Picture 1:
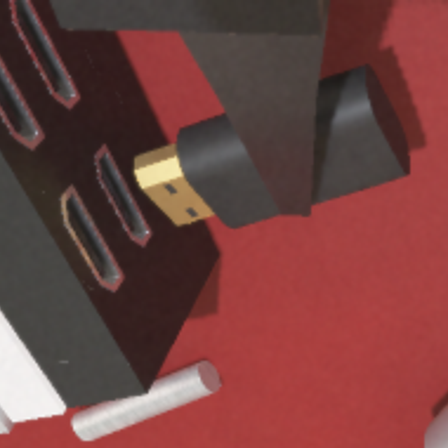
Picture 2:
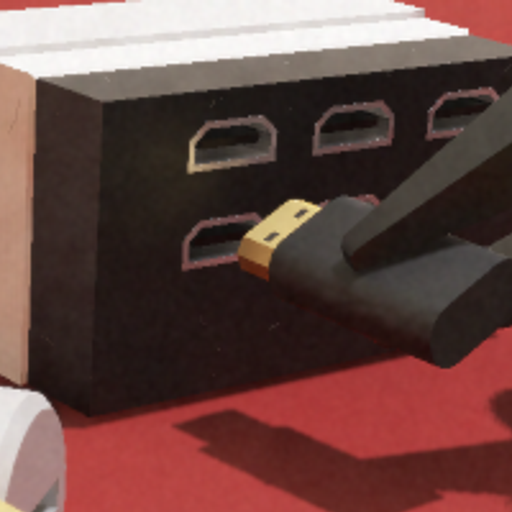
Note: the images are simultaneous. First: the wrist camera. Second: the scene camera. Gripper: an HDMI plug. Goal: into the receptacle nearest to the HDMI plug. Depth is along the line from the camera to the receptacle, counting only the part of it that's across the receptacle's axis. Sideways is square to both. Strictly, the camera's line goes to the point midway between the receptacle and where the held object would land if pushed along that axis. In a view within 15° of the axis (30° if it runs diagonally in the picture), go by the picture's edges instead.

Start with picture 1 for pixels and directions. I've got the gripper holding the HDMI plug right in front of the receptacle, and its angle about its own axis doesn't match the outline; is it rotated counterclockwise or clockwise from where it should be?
It's rotated 26° counterclockwise from where it should be.

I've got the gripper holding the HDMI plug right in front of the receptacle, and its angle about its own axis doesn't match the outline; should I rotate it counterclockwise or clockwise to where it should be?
Rotate it 26° clockwise.

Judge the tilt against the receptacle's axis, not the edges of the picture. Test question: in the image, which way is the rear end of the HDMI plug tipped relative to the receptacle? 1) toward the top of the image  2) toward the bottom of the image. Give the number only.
1

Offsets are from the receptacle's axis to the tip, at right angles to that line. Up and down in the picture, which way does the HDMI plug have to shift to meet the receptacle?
Up

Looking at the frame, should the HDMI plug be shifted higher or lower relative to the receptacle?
Higher

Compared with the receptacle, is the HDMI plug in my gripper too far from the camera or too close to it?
It's too close to the camera.

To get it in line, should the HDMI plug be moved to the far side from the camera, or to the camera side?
To the far side from the camera, 4 mm.

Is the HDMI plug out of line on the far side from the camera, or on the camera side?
On the camera side, 4 mm.
